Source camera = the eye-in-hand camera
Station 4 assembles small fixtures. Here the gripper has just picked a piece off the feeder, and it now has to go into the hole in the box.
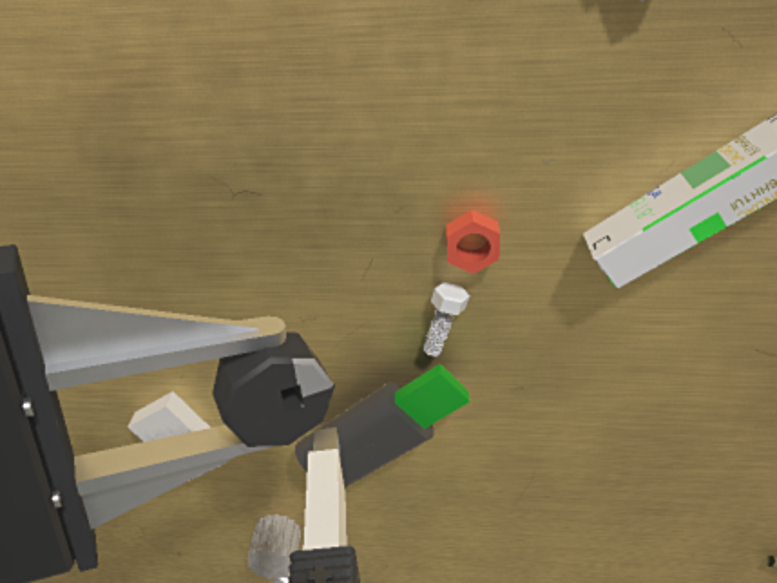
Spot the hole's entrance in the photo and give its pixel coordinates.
[292, 398]

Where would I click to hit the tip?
[327, 440]

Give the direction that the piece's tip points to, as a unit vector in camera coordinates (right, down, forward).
[0.00, -0.47, 0.88]

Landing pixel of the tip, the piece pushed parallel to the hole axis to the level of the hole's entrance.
[301, 391]

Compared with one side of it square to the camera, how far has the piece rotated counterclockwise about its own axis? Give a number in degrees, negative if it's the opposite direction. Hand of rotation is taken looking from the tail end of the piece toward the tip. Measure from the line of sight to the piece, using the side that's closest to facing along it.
+9

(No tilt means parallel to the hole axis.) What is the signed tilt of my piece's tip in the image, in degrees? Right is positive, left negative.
17°

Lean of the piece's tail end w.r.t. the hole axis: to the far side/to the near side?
Near side

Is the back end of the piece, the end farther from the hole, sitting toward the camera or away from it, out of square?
Toward the camera
